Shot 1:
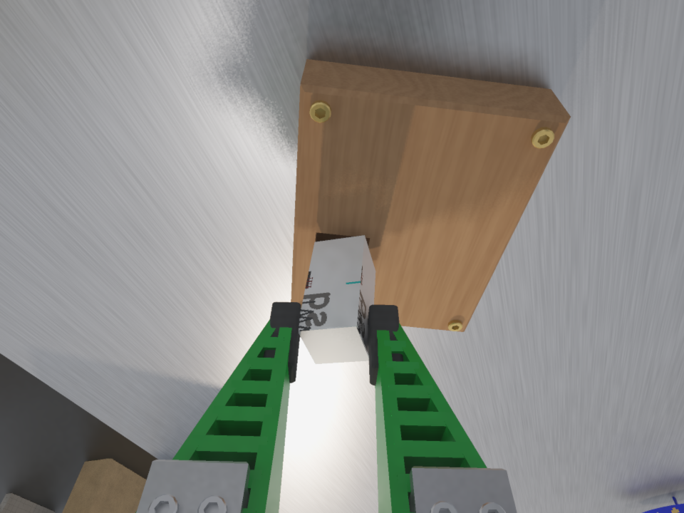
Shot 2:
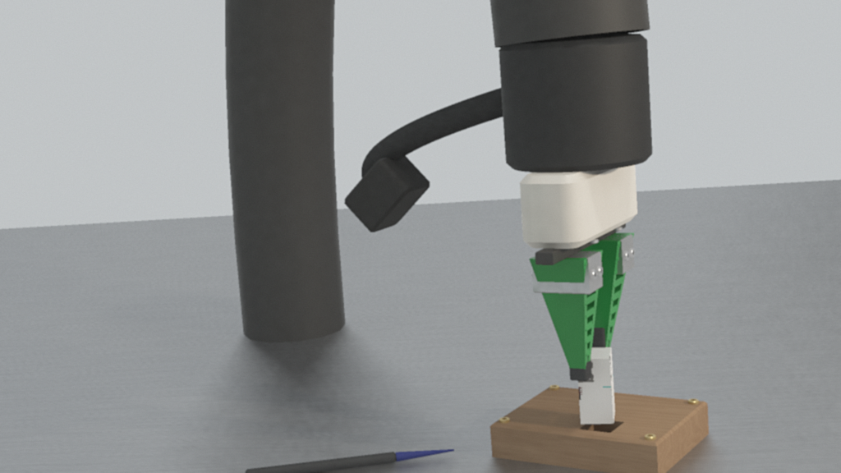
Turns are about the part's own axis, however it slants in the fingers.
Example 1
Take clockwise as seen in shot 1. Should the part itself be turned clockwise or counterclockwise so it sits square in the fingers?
Clockwise

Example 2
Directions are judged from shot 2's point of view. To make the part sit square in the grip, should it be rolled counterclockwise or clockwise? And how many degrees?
Clockwise, 17°

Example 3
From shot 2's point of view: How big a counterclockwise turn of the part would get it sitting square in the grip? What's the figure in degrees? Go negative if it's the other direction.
-17
